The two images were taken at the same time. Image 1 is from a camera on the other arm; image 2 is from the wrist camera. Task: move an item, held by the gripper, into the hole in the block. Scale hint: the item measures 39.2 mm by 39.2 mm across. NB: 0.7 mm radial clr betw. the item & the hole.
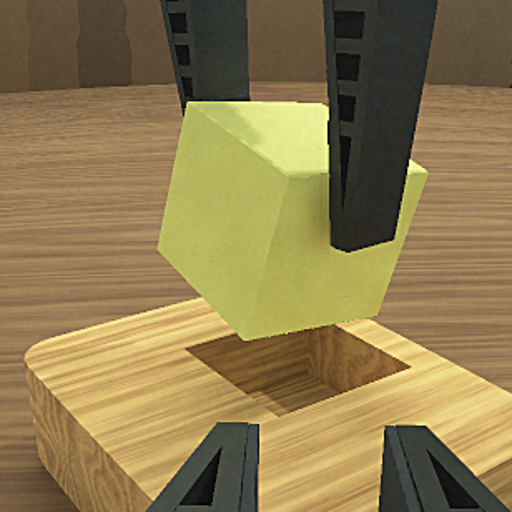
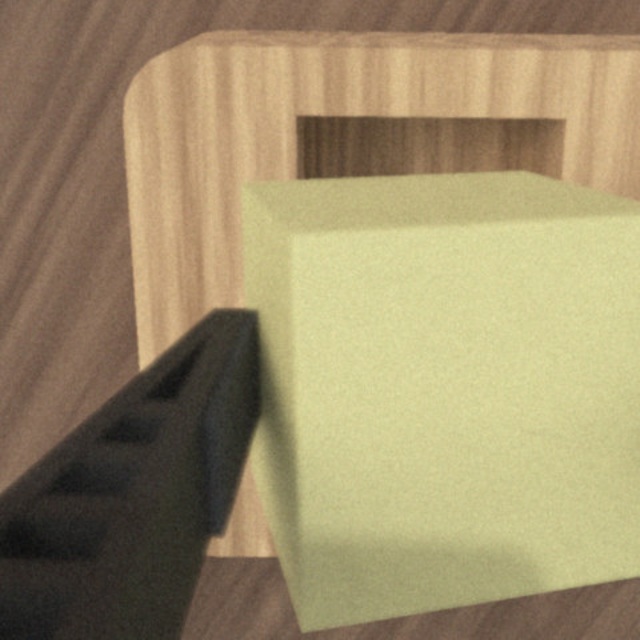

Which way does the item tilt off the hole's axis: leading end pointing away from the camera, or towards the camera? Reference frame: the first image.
away
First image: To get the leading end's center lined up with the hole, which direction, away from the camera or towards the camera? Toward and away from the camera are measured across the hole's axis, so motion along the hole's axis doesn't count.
towards
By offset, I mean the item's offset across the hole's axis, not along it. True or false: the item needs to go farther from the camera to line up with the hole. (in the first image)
False
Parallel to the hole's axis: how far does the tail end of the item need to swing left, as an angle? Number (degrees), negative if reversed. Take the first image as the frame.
14
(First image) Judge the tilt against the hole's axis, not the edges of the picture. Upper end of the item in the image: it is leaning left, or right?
right
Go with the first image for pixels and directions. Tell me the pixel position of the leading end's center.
[266, 283]
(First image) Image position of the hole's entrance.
[296, 357]
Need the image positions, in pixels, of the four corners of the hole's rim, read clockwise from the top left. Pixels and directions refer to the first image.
[183, 348], [310, 311], [412, 367], [278, 417]
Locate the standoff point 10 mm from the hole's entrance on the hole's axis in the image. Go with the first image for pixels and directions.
[297, 320]
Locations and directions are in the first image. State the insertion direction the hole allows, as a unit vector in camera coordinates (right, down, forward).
[0.00, 0.89, 0.46]
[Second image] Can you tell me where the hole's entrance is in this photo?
[427, 245]
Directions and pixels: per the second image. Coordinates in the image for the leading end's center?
[387, 317]
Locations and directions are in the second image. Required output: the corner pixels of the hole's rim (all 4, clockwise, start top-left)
[296, 115], [566, 118], [547, 365], [298, 363]
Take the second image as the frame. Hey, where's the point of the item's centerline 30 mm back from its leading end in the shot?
[463, 390]
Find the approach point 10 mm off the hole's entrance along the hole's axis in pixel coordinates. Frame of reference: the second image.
[432, 266]
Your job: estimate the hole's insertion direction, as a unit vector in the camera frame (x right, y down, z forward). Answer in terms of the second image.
[-0.02, -0.30, 0.95]
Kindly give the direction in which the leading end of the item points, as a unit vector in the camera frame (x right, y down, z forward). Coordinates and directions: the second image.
[-0.26, -0.18, 0.95]
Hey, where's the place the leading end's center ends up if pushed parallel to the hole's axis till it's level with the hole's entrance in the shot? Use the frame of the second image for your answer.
[384, 272]
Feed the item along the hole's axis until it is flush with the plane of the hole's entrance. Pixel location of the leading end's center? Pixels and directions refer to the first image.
[265, 352]
